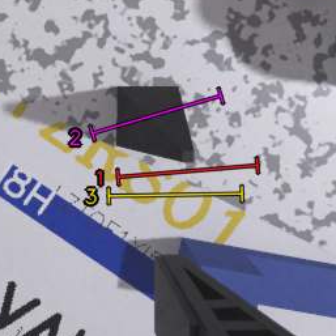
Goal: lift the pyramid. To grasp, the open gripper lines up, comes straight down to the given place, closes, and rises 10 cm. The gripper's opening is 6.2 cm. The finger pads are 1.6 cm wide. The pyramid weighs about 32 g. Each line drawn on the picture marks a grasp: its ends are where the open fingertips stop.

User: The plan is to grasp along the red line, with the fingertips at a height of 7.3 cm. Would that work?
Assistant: Yes.
